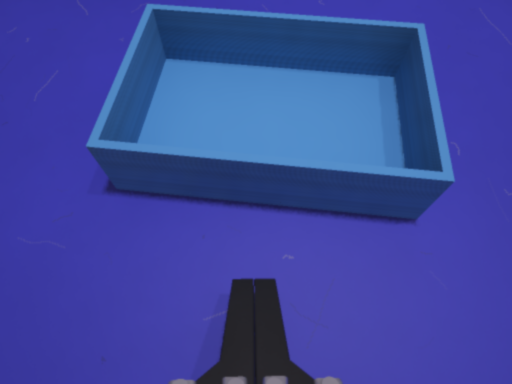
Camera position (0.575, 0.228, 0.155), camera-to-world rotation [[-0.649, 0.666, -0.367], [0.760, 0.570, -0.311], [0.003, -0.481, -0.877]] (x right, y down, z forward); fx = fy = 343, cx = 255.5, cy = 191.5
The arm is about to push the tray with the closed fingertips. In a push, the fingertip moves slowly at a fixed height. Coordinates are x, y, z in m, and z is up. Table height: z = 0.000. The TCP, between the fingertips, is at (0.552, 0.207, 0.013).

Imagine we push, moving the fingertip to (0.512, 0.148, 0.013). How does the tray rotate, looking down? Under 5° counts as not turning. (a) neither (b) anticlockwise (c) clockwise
c

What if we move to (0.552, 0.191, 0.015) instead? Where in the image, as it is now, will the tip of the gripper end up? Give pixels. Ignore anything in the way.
(224, 266)

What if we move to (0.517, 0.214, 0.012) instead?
(315, 242)

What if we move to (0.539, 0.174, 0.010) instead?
(216, 225)
